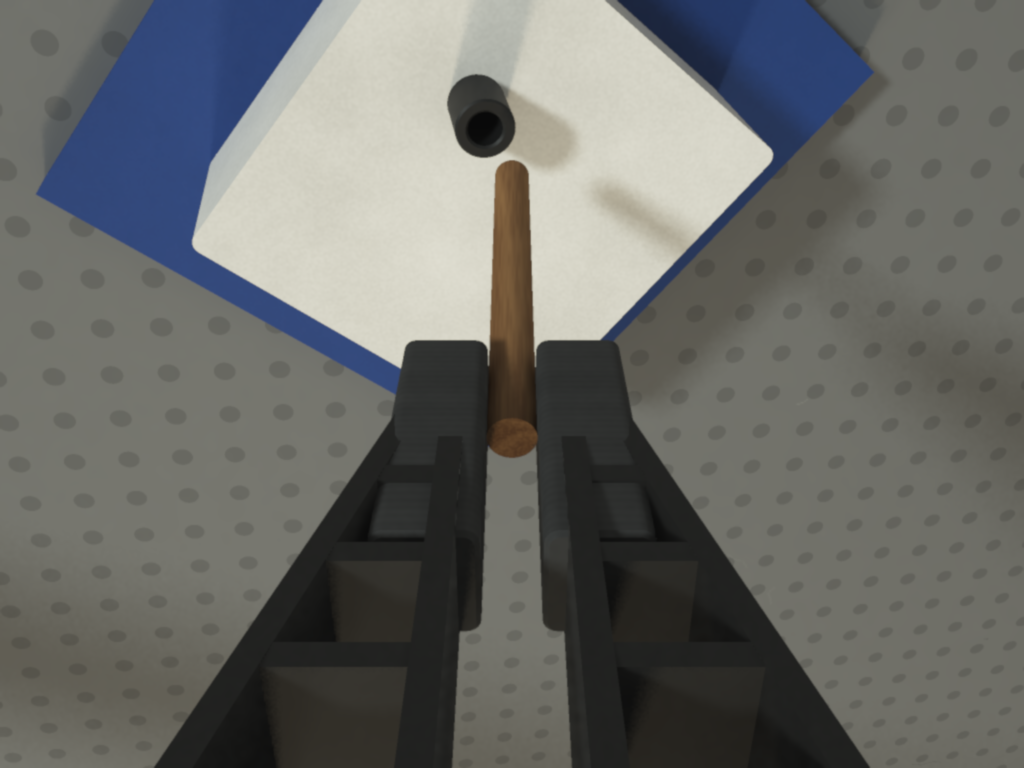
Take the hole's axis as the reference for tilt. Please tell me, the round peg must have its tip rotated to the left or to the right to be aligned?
To the left.
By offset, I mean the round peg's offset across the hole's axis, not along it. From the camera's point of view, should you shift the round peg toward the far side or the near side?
The near side
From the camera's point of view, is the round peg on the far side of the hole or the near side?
The far side
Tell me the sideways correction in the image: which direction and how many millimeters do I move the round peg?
Left, 2 mm
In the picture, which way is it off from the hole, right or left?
right
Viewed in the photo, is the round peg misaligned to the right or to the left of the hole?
Right
